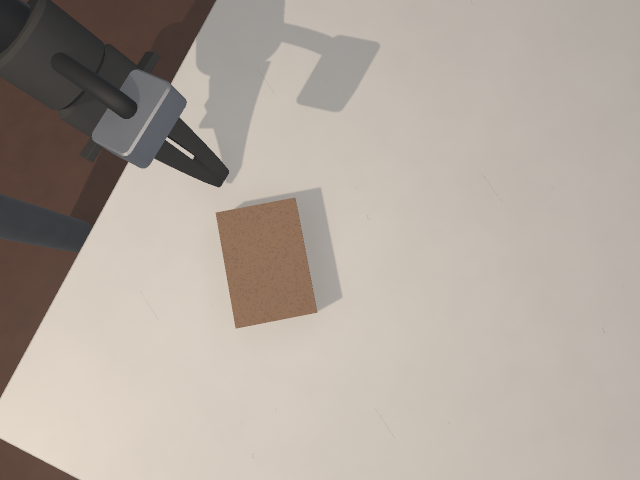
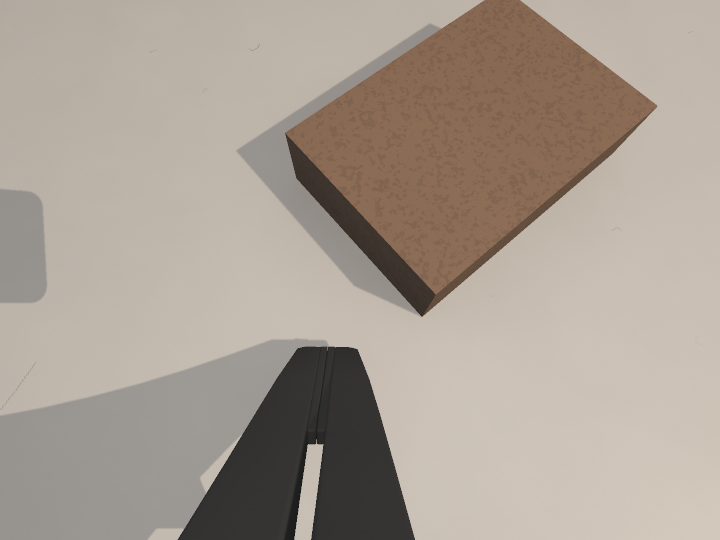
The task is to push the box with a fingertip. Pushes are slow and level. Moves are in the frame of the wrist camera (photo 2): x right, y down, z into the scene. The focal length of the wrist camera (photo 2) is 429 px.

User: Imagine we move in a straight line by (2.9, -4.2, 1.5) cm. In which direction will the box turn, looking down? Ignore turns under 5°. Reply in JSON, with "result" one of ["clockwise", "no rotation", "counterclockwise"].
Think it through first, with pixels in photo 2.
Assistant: The push goes from (328, 351) to (409, 230).
In photo 2, it goes mostly up.
The center of mass is at (464, 144). Projected to the push's height, it's at (462, 151).
The push's line passes through the center of mass.
Pushing up, through the center of mass, slides it with almost no turn.
Answer: {"result": "no rotation"}
